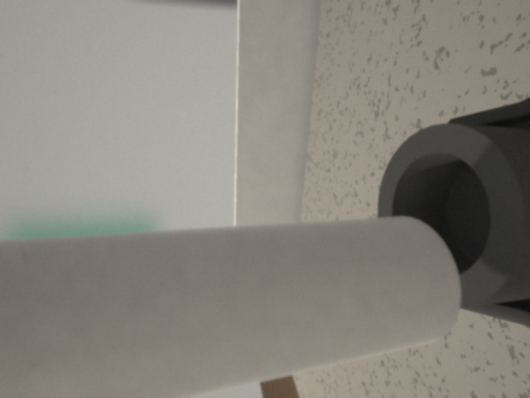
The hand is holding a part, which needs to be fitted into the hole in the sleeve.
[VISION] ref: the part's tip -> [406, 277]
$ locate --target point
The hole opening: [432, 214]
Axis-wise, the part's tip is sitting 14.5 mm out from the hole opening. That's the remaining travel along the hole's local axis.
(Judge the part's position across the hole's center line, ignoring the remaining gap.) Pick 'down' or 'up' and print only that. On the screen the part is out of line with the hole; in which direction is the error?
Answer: down

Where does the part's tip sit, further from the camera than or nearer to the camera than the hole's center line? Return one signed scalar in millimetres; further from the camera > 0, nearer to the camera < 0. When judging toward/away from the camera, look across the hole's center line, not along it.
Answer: -6.2

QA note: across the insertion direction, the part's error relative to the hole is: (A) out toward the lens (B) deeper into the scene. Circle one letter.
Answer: A

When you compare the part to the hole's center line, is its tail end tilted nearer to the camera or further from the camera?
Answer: Nearer

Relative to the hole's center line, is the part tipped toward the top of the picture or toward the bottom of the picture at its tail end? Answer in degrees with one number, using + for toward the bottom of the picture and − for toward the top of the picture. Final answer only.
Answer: 1

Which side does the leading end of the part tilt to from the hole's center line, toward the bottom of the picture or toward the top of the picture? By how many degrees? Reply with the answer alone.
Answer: Up, 1°
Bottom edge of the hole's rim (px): [441, 277]
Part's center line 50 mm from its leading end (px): [132, 315]
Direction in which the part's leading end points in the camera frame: [0.94, -0.03, 0.35]
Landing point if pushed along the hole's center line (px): [463, 272]
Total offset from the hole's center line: 14.2 mm
